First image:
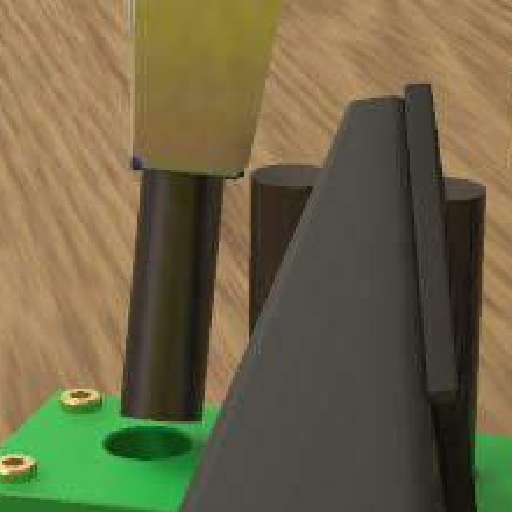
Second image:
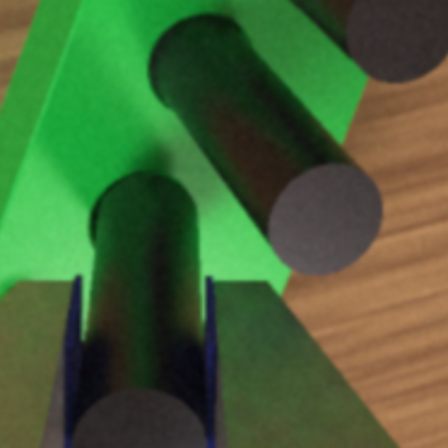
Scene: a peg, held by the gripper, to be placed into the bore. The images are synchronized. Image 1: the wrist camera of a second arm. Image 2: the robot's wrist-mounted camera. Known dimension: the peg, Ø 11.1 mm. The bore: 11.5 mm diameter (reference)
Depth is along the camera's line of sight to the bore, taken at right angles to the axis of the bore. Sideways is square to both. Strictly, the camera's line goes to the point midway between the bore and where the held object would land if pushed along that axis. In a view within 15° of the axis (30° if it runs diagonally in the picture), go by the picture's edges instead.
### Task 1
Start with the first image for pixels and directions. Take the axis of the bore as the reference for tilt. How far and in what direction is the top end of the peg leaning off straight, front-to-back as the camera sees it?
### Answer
16° away from the camera
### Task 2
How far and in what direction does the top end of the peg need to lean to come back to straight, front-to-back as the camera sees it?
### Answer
16° toward the camera
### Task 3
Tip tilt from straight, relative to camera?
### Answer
16° toward the camera.
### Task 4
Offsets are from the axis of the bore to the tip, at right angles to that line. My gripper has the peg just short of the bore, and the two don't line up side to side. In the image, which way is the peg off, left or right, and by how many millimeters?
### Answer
Right, 1.6 mm
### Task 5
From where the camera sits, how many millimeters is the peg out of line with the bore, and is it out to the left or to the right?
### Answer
1.6 mm, to the right
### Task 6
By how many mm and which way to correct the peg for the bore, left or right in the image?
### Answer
1.6 mm left
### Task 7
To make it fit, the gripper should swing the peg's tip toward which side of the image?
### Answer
Right
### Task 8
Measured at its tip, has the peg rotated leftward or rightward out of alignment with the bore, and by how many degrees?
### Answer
Leftward, 5°
